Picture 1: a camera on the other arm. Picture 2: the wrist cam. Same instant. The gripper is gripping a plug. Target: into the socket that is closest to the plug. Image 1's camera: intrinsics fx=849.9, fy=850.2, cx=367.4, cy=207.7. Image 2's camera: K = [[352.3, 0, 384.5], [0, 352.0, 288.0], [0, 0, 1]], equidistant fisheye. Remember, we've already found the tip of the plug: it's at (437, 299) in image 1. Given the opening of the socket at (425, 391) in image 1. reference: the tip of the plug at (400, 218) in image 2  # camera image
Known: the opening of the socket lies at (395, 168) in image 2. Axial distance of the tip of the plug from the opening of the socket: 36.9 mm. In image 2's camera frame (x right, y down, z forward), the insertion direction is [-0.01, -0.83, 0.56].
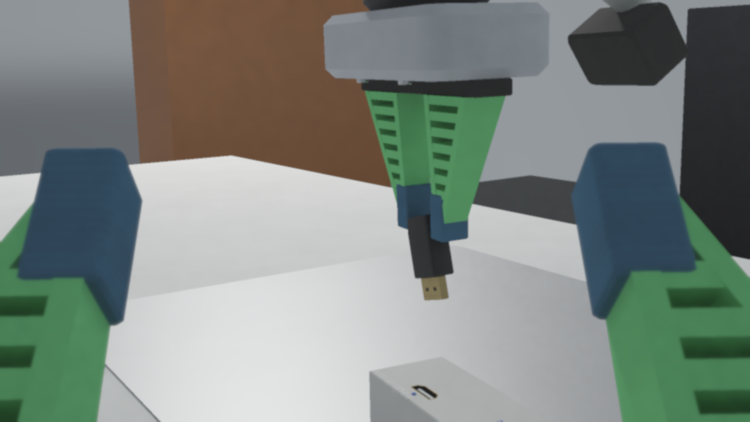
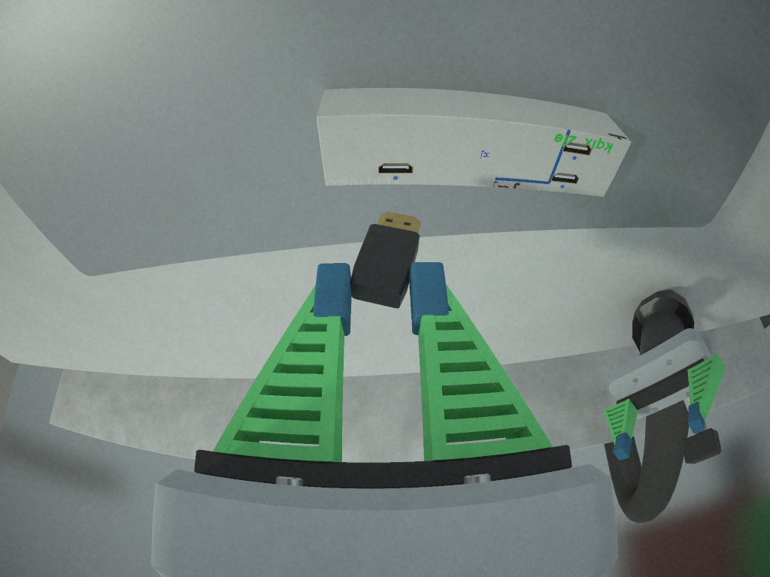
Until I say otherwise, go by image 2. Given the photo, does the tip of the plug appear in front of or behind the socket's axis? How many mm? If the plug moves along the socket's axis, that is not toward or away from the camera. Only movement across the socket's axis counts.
In front, 5.7 mm

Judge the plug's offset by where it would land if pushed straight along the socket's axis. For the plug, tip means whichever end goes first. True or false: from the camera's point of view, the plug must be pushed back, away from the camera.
True

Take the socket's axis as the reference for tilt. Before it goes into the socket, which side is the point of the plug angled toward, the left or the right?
It's angled toward the right.

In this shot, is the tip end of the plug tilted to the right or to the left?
It's tilted to the right.

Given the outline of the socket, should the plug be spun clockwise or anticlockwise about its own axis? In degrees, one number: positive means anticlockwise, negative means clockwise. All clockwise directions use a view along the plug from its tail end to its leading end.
0
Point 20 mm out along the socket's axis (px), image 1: (425, 343)
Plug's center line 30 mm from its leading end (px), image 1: (425, 223)
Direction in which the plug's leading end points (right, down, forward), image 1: [0.15, 0.99, -0.06]
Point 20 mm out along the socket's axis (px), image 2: (397, 198)
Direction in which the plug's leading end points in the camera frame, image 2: [0.25, -0.81, 0.53]
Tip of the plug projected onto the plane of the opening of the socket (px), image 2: (396, 157)
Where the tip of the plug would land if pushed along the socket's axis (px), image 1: (438, 389)

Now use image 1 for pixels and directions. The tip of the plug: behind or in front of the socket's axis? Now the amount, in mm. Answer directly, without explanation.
Behind, 2.6 mm

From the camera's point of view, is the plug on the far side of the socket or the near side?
The far side

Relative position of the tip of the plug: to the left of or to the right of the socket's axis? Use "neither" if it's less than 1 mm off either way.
Right
